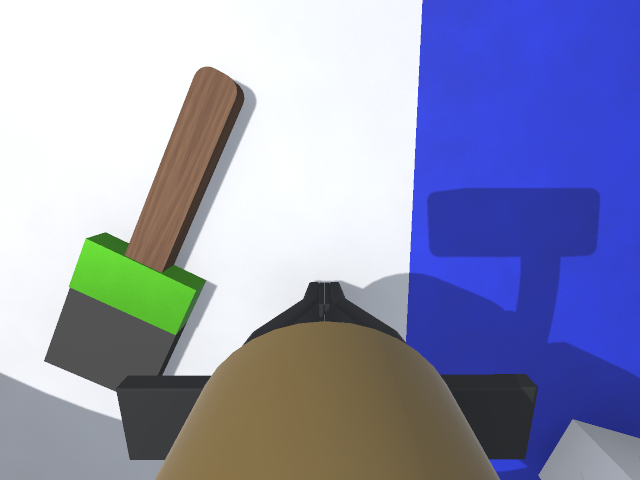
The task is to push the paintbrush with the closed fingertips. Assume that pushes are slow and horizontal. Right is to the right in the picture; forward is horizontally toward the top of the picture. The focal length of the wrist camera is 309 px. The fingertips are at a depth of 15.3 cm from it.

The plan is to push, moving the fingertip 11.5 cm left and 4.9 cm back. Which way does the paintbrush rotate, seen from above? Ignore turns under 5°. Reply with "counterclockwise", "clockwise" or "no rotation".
clockwise
